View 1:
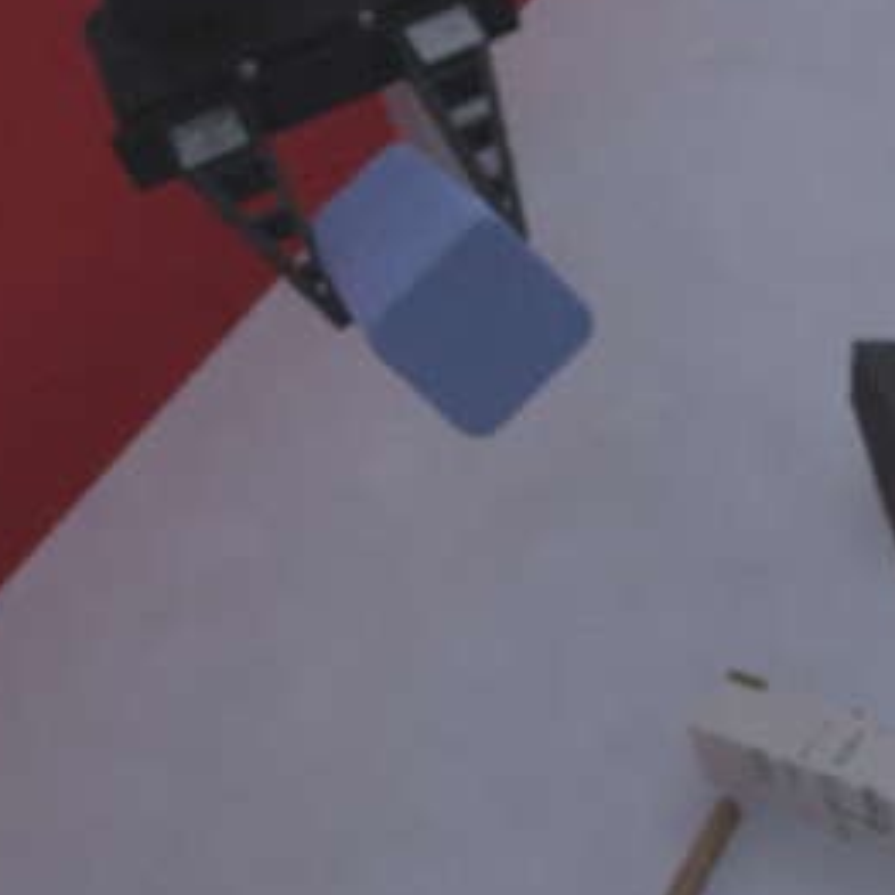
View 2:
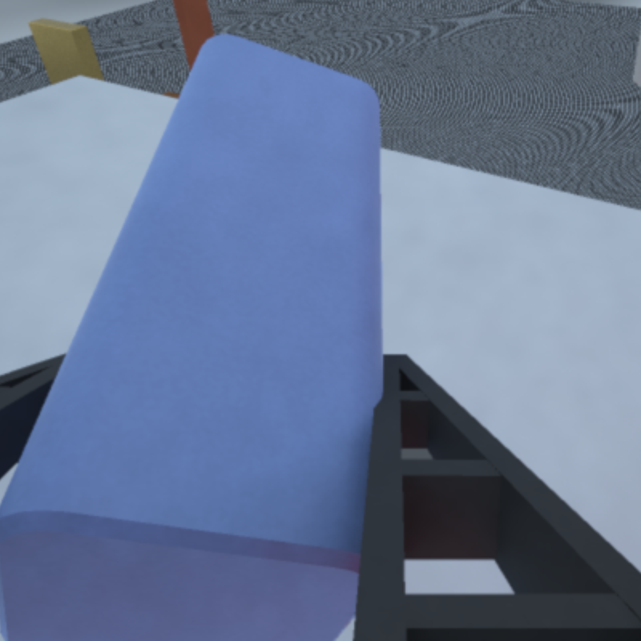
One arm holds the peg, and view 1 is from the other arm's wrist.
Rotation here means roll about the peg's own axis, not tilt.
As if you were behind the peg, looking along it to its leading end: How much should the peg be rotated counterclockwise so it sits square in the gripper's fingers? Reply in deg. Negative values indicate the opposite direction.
20
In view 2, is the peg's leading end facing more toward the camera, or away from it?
away
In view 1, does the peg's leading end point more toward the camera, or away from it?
toward
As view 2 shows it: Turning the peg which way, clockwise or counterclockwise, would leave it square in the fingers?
counterclockwise
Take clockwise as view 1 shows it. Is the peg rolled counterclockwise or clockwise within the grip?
counterclockwise
